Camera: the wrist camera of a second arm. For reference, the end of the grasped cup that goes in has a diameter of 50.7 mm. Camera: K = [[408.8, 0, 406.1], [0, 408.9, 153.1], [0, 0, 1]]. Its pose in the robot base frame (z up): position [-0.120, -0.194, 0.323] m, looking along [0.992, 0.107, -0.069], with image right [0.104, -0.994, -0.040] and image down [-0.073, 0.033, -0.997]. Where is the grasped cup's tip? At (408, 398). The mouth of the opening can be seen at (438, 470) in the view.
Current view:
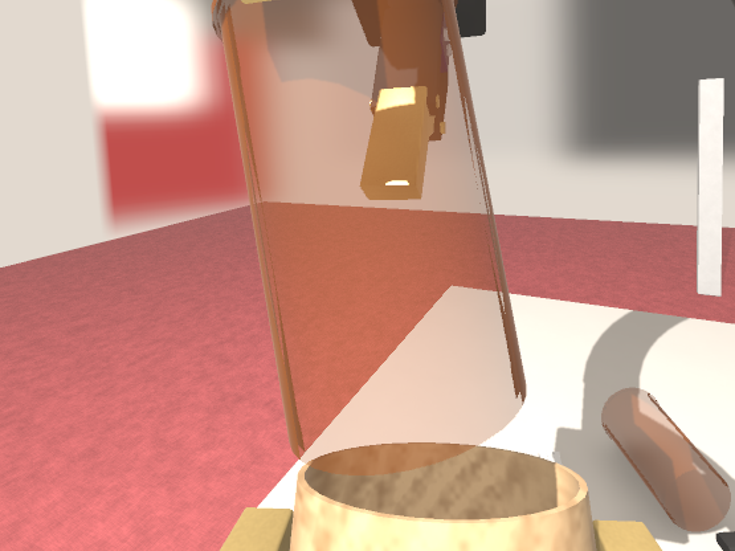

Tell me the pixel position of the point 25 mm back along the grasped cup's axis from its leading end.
(387, 282)
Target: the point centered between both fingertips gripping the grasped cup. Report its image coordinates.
(350, 116)
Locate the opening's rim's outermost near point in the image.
(445, 519)
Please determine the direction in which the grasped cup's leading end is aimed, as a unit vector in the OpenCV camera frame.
[0.19, 0.97, -0.15]
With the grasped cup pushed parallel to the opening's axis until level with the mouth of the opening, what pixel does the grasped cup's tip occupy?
(407, 468)
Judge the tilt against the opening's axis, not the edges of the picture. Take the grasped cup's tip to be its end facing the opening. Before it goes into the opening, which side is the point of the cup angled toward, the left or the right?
It's angled toward the right.
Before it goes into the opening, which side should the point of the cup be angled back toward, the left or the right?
It should be angled back toward the left.
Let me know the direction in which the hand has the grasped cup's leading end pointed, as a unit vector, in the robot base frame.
[-0.20, -0.17, -0.97]
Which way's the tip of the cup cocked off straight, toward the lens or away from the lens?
Away
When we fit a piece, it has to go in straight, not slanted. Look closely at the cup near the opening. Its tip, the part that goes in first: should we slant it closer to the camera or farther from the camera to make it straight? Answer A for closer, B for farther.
A
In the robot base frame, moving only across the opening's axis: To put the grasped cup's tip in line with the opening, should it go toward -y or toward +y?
-y
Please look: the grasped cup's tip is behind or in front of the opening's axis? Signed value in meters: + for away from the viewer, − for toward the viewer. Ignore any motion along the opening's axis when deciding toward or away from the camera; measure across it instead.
+0.0011
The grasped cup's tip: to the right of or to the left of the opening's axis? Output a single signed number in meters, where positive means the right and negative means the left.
-0.0063
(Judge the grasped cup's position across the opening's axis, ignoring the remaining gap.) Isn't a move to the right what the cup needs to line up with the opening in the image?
Yes
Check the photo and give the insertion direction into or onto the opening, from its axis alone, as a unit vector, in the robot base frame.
[-0.50, 0.00, -0.87]
